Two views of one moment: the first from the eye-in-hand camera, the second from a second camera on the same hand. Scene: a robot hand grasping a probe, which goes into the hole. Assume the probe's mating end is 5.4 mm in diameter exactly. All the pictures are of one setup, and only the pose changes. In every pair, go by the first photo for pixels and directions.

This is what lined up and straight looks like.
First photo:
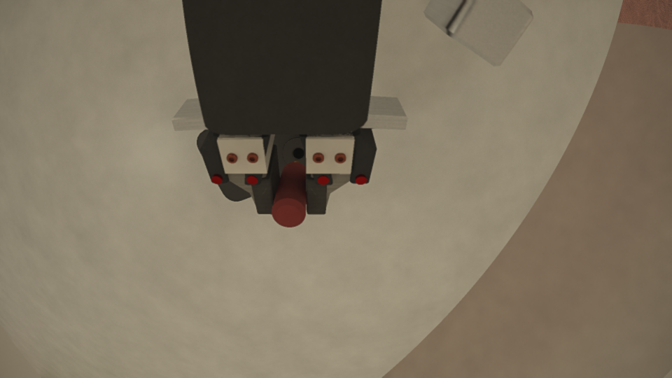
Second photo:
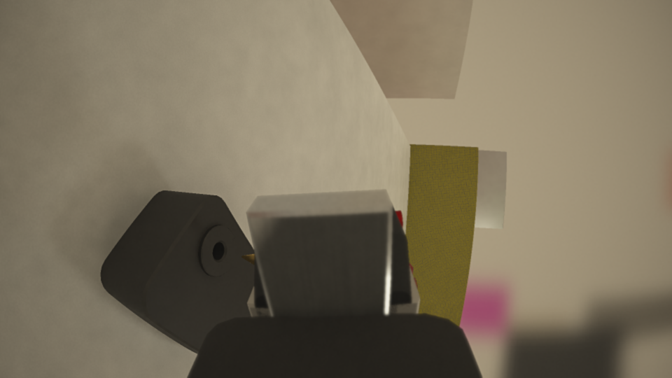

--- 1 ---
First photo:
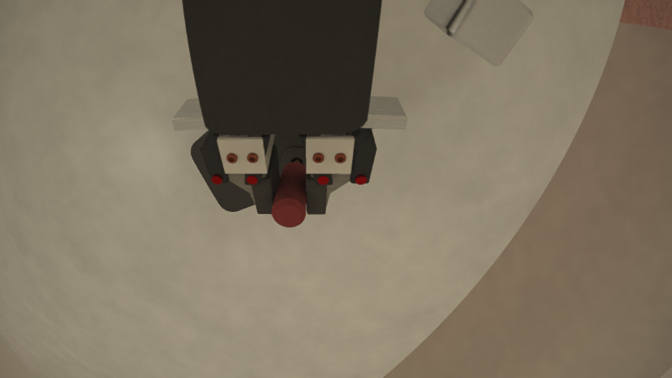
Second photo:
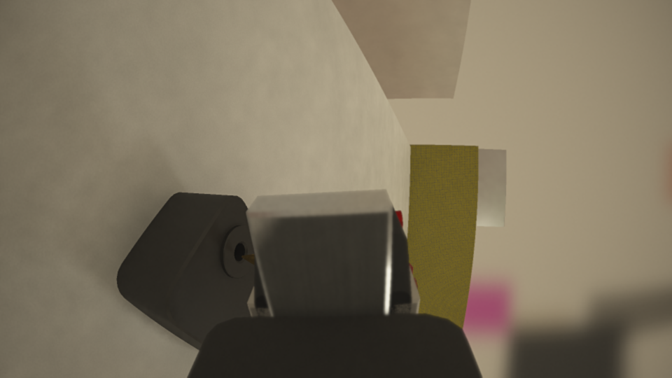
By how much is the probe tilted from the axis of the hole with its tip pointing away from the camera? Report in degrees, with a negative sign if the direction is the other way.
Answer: 0
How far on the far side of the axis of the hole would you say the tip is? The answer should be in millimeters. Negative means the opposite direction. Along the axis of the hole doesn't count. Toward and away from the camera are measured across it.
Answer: -3
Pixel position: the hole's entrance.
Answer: (296, 163)
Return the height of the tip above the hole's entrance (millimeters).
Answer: 3

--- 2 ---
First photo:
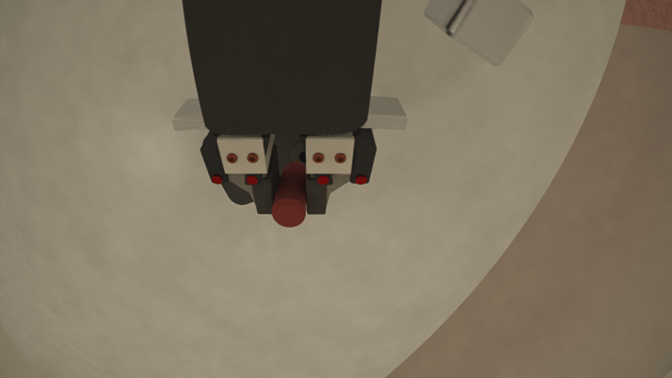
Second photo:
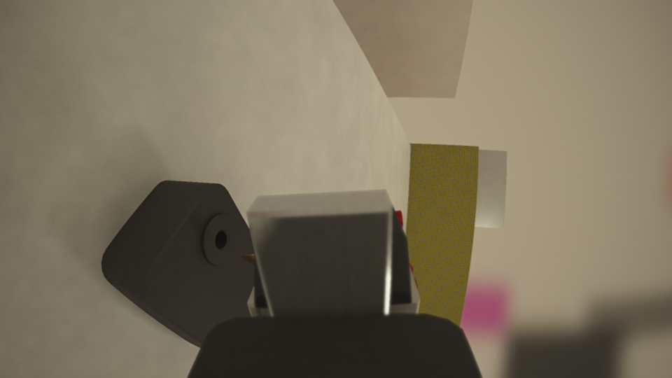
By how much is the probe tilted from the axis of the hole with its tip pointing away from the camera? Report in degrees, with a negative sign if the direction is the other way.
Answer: 0
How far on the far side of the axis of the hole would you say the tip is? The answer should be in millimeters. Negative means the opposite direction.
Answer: -2
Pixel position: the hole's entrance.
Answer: (305, 157)
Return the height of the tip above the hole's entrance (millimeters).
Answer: 10
